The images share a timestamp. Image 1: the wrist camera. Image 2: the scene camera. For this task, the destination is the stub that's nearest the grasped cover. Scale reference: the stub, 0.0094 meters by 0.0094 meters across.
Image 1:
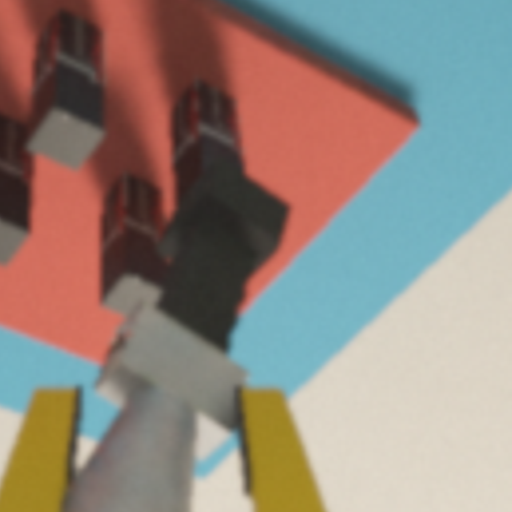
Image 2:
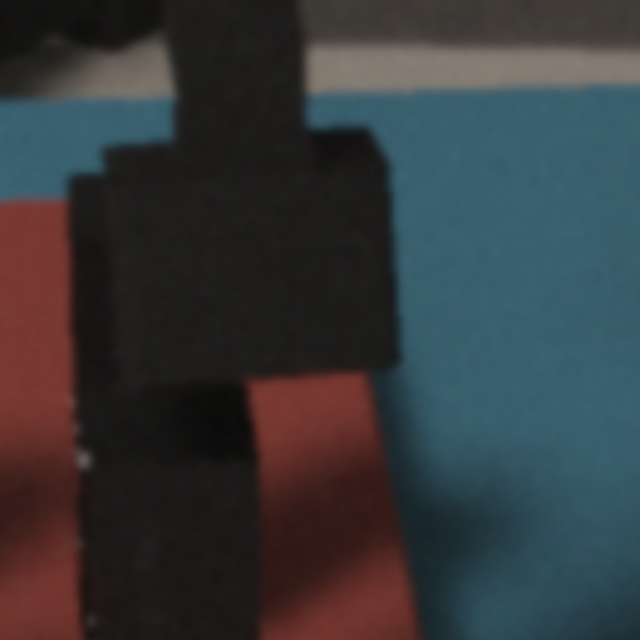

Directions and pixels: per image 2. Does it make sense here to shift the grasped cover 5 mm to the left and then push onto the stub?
Not yet. Tilt the grasped cover's back end 4° to the right and 16° nearer to the camera, pivoting on its leading end. Then make that move, and push it straight on.

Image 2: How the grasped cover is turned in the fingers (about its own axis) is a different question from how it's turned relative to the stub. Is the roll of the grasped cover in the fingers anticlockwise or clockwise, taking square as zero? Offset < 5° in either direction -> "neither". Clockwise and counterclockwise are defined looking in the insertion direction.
Clockwise

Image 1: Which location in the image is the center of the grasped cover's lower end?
(231, 209)

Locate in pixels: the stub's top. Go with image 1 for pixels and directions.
(212, 209)

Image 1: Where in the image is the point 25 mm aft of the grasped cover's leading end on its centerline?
(200, 300)

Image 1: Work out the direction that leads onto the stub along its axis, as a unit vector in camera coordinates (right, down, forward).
[-0.03, -0.72, 0.69]

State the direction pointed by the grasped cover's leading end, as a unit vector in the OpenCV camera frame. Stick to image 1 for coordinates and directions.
[0.23, -0.63, 0.74]

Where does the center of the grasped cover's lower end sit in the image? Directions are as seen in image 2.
(257, 354)

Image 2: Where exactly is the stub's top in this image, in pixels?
(172, 424)

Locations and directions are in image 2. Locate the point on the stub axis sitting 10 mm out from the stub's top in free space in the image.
(170, 263)

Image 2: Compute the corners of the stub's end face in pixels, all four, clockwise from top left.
(86, 388), (249, 383), (261, 461), (93, 467)

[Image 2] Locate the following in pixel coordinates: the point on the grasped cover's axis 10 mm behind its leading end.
(244, 175)

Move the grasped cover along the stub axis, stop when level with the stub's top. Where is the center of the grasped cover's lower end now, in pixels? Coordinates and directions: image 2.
(257, 424)

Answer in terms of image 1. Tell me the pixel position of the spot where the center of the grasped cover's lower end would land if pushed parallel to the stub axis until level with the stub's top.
(229, 192)

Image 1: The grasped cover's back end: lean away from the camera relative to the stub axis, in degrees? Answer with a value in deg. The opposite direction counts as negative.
-8

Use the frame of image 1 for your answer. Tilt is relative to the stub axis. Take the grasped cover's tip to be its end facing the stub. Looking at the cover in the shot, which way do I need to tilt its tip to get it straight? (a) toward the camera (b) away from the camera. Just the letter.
a
